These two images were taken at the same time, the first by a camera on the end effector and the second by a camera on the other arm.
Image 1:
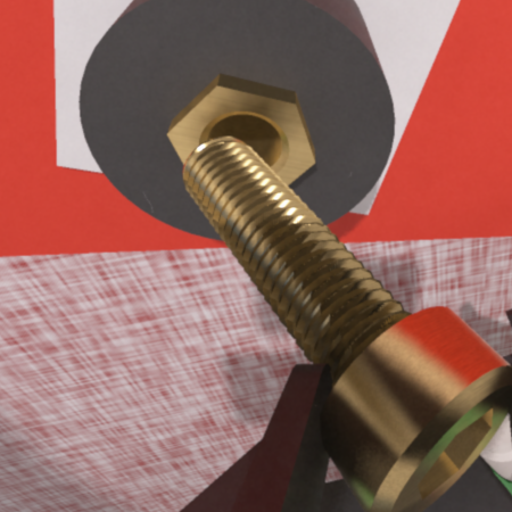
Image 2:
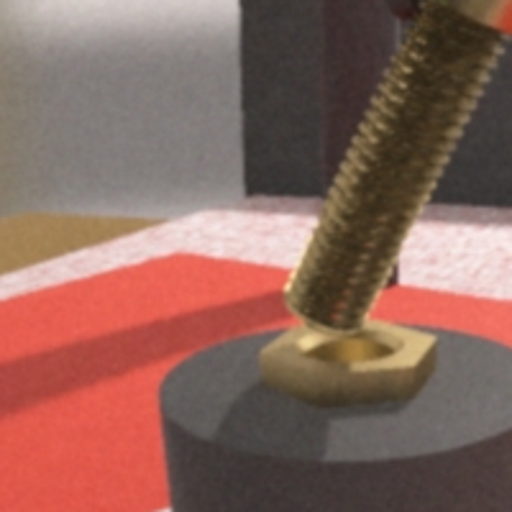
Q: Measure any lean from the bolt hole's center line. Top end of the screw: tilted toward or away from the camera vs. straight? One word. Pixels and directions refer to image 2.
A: toward
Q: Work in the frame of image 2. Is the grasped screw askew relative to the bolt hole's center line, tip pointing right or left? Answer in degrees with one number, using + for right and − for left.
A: -24
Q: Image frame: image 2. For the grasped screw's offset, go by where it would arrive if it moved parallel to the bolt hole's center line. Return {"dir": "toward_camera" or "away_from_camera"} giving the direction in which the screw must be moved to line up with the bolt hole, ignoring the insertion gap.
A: {"dir": "toward_camera"}
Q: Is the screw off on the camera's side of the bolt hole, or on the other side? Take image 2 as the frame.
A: the other side
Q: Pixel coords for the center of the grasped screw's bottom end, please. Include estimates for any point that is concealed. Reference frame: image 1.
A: (218, 167)
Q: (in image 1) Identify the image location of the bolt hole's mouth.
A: (245, 149)
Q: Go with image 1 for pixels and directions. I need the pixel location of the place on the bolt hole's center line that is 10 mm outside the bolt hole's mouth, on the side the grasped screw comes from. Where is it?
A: (242, 169)
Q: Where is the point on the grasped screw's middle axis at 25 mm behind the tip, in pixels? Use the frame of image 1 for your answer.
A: (260, 217)
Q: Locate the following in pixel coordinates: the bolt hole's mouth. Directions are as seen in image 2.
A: (349, 344)
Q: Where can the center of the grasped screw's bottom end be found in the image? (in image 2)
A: (322, 311)
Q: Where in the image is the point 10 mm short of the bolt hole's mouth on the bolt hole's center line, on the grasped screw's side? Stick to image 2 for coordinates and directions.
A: (348, 302)
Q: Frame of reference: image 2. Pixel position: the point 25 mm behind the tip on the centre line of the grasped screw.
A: (366, 219)
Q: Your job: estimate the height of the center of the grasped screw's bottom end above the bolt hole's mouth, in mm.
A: 7
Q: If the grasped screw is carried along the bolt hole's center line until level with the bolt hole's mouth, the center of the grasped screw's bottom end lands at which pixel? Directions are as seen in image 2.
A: (323, 341)
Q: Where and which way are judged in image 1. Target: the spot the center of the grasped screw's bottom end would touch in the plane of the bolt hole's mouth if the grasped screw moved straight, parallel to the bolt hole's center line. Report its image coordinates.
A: (221, 152)
